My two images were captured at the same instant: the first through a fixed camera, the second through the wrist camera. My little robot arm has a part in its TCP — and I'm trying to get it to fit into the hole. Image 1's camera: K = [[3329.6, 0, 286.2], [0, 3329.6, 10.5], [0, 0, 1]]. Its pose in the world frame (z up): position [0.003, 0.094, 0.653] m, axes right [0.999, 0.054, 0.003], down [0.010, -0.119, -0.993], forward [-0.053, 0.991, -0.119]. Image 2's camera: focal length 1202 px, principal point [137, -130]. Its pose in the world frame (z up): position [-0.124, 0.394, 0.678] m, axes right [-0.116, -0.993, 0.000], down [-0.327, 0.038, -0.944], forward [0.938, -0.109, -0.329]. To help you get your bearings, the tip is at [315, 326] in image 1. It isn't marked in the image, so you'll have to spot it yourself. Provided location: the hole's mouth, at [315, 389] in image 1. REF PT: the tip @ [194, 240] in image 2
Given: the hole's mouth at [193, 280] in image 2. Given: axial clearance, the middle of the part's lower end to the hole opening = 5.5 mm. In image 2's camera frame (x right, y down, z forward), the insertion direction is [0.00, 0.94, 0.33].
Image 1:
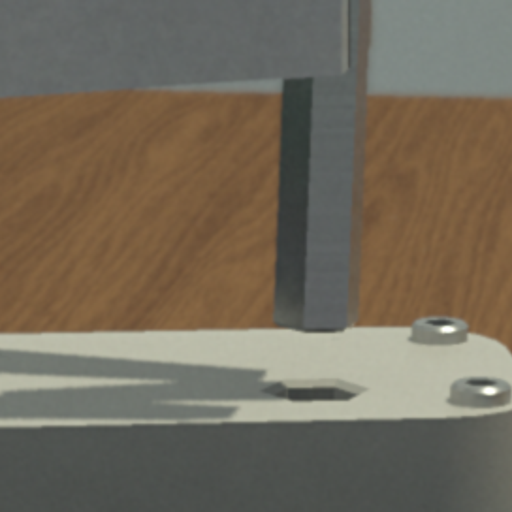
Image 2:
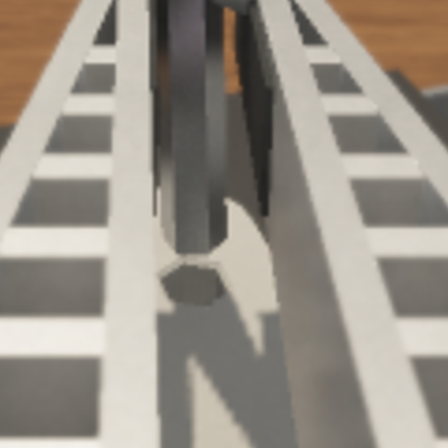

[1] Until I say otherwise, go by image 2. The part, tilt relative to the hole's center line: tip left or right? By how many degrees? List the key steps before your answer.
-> Tip at [194, 240]
20 mm back along its center line: [190, 84]
If it were straight, that would be at [197, 86]
The difference has a component of 6.6 px left
At about 9.13 px/mm, that's 6.6 / 9.13 = 0.7 mm
Its back end leans asin(0.7 / 20) = 2° that way, so its tip points right
Answer: 2° right
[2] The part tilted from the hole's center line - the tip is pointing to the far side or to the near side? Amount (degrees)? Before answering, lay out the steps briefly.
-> If it were straight, the part would be seen about 54° from end-on
It's seen about 55° from end-on
Its back end leans 55 - 54 = 1° to the far side, so its tip points to the near side
Answer: 1° to the near side
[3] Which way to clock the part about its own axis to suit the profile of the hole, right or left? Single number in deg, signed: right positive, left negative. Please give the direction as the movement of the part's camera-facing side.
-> -8
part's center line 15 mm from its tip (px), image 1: [322, 153]
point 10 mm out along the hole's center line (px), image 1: [315, 275]
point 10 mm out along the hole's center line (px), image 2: [195, 207]
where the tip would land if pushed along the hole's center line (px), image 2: [193, 280]
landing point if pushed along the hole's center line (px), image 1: [315, 389]
